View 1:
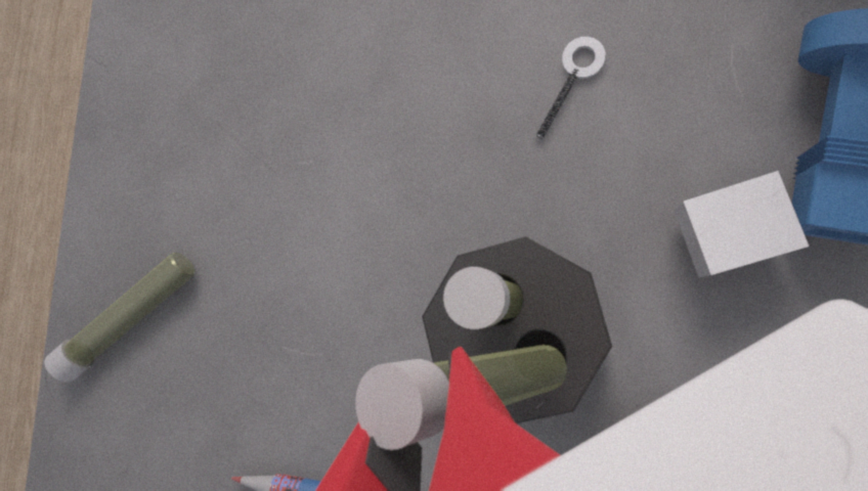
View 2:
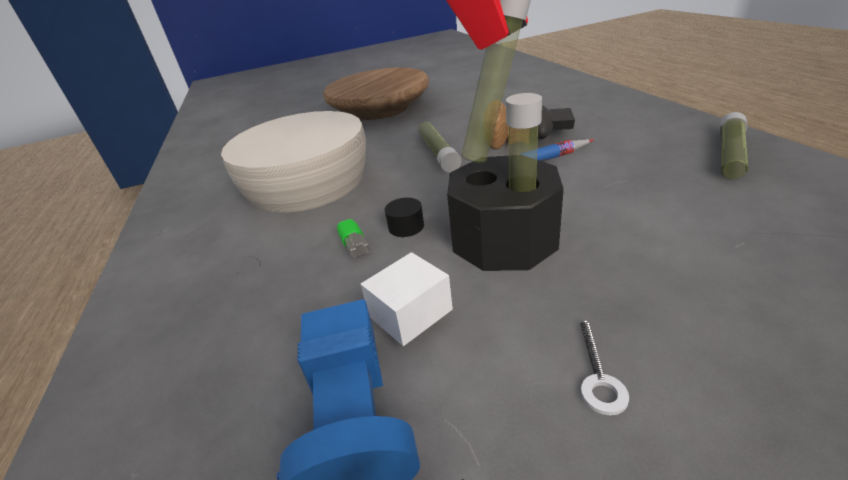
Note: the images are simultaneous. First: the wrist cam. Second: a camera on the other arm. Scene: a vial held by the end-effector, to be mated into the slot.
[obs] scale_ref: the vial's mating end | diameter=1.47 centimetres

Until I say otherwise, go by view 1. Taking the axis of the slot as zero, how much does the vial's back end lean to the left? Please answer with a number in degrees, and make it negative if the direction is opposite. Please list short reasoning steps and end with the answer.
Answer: Tip at (546, 367)
50 mm back along its center line: (472, 385)
If it were straight, that would be at (534, 387)
The difference has a component of 64.1 px to the left
At about 3.91 px/mm, that's 64.1 / 3.91 = 16.4 mm
Its back end leans asin(16.4 / 50) = 19° that way, so its tip points to the right
Answer: 19
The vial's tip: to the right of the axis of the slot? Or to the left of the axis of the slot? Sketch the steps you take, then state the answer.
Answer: Tip at (546, 367), slot at (539, 356)
Gap along the axis ≈ 12.1 mm
Pushed straight in, it lands at (548, 364)
Its miss has a component of 8.6 px to the right
Scale that way ≈ 2.89 px/mm
Offset = 8.6 / 2.89 = 3.0 mm
Answer: Right
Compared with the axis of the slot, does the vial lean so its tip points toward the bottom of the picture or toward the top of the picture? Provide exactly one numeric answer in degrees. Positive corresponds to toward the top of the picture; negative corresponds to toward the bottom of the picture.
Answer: 0
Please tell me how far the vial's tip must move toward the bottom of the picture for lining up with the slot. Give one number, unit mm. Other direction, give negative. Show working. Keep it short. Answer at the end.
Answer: Tip at (546, 367), slot at (539, 356)
Gap along the axis ≈ 12.1 mm
Pushed straight in, it lands at (548, 364)
Its miss has a component of 7.8 px toward the bottom of the picture
Scale that way ≈ 2.88 px/mm
Offset = 7.8 / 2.88 = 2.7 mm
Answer: -2.7
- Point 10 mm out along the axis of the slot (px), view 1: (537, 358)
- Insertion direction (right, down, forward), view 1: [0.25, 0.09, 0.96]
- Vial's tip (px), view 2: (473, 158)
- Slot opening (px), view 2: (481, 177)
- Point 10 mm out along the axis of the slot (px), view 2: (480, 162)
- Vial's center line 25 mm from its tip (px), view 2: (484, 115)
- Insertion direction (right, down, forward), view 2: [0.13, 0.81, 0.57]
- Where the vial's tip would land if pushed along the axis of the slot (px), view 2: (474, 177)
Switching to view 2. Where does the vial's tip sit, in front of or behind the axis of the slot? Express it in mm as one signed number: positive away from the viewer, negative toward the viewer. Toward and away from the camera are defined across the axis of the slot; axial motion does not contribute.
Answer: 0.9
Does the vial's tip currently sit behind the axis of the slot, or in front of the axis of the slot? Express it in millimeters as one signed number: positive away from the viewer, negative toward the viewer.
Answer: 0.9
